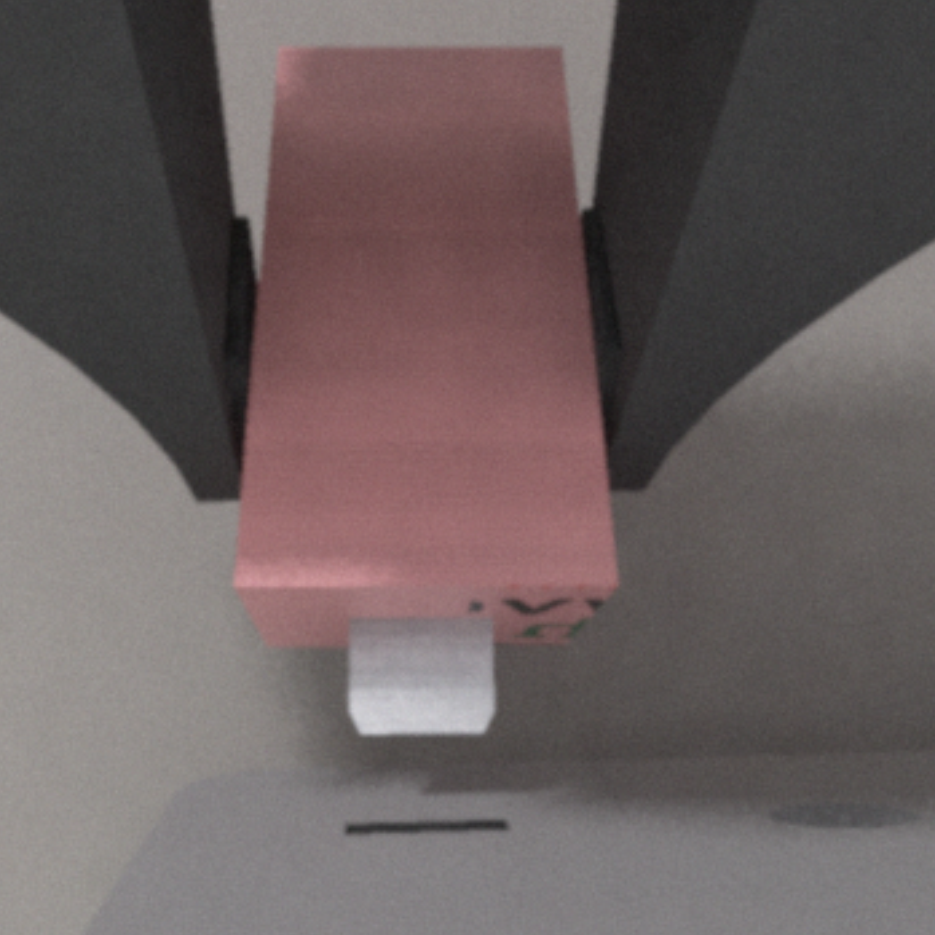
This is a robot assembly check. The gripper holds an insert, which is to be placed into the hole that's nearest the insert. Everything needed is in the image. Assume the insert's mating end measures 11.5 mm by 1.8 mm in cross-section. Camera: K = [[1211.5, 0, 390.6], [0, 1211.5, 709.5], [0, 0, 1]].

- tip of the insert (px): (421, 734)
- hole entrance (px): (426, 826)
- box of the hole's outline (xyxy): [344, 819, 510, 834]
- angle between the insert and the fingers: 68°
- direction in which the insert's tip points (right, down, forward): [0.00, 0.99, -0.12]
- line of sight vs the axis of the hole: 74°
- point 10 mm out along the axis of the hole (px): (424, 700)
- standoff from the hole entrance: 7 mm
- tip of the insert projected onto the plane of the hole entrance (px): (423, 813)
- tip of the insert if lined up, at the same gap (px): (424, 744)
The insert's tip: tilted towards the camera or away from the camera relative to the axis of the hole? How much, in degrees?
towards, 17°
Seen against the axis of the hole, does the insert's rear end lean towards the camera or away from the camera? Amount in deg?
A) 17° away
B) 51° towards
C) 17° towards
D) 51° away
A
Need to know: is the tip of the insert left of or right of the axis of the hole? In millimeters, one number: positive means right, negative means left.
0
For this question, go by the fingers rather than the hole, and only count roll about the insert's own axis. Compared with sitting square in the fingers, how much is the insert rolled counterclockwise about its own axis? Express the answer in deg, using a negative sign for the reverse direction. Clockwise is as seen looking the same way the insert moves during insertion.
0
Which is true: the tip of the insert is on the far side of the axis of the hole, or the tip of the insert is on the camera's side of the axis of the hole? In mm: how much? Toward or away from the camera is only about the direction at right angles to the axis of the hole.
far side, 4 mm
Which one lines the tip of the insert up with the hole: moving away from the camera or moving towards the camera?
towards
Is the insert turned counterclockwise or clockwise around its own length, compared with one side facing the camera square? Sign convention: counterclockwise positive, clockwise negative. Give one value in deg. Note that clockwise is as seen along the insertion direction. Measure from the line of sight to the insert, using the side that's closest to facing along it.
2
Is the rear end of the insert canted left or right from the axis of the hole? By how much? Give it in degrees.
right, 1°
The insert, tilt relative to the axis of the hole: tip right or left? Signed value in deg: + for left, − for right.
1
